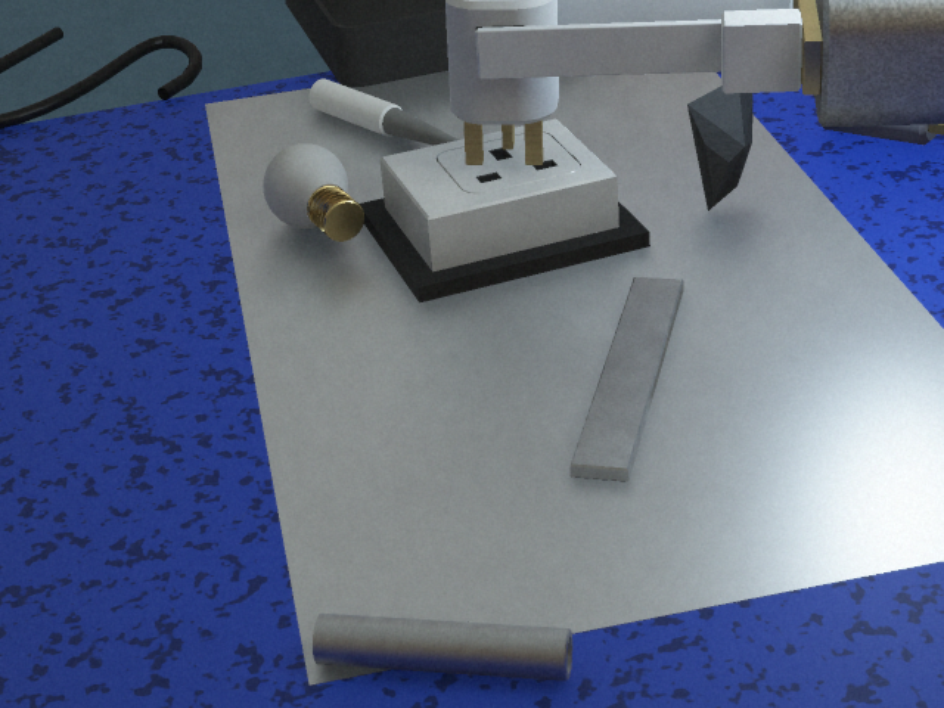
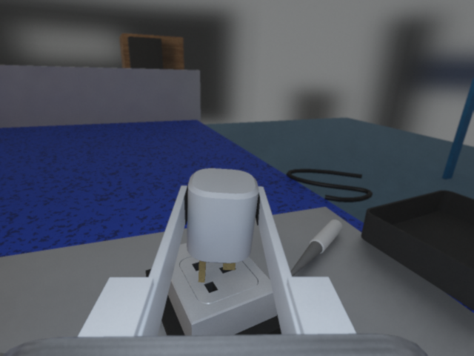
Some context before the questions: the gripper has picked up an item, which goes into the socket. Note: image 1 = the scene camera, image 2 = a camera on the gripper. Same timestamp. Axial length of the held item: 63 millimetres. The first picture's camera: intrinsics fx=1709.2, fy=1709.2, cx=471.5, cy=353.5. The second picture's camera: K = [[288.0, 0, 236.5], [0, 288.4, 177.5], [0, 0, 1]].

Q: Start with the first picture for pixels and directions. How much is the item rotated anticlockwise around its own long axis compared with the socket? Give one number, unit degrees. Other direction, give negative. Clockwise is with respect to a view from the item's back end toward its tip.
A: -26
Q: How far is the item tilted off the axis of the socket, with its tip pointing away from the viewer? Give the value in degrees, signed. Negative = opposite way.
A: -3
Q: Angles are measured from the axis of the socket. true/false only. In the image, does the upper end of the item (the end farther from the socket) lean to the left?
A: false
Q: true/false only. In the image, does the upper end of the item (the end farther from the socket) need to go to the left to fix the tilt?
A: true
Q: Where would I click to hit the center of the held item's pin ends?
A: (507, 153)
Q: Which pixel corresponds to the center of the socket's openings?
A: (507, 161)
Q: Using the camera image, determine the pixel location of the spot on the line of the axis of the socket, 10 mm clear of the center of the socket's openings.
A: (505, 136)
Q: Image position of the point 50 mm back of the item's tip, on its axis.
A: (502, 23)
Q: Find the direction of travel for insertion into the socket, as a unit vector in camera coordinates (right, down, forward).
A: [0.08, 0.85, 0.52]
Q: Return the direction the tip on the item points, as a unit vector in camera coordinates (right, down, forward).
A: [0.04, 0.88, 0.48]
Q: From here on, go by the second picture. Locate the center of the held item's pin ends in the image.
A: (217, 268)
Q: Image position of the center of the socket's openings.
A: (217, 271)
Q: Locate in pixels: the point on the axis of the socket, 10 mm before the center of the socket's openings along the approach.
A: (217, 259)
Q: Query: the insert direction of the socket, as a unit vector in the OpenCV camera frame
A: [-0.03, 0.93, 0.36]
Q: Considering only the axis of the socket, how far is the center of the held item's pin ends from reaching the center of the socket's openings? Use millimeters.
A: 3.1 mm
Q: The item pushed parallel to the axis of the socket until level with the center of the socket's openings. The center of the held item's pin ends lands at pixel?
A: (217, 271)
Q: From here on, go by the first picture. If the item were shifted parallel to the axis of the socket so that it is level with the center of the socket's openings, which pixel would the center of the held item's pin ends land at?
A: (507, 161)
